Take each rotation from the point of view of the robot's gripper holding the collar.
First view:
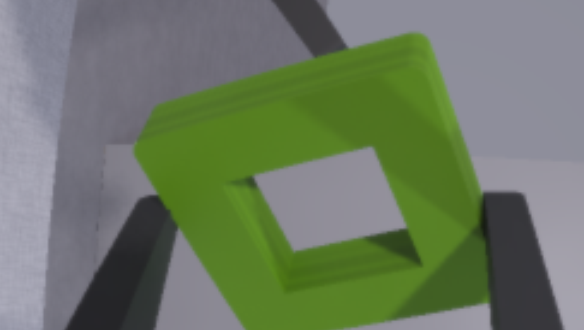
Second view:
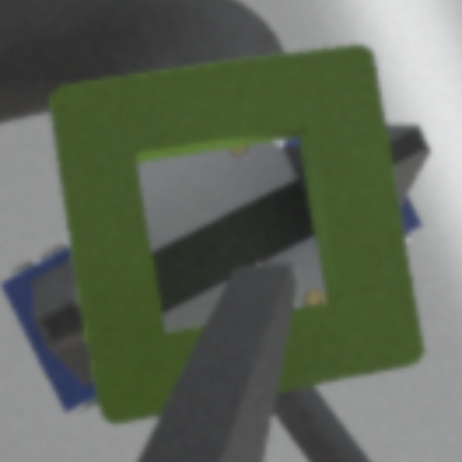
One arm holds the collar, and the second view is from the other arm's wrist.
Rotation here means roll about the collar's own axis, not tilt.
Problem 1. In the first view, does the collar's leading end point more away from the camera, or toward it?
Away
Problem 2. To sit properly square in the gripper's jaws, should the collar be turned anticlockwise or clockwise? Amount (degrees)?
Clockwise, 17 degrees
